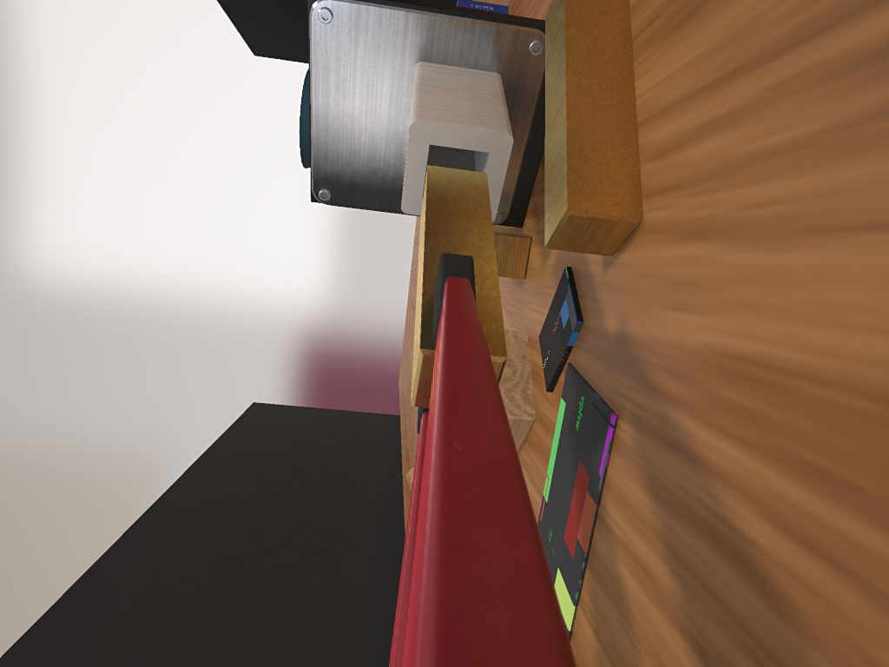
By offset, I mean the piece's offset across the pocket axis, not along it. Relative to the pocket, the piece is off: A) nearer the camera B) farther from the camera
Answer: B

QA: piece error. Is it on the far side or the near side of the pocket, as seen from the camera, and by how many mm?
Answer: Far side, 1.5 mm

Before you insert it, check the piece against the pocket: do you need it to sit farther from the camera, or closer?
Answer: Closer

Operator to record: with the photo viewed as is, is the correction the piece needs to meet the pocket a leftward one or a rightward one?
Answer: Rightward

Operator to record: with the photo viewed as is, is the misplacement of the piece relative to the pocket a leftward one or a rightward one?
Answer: Leftward

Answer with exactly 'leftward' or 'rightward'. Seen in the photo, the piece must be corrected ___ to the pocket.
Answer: rightward
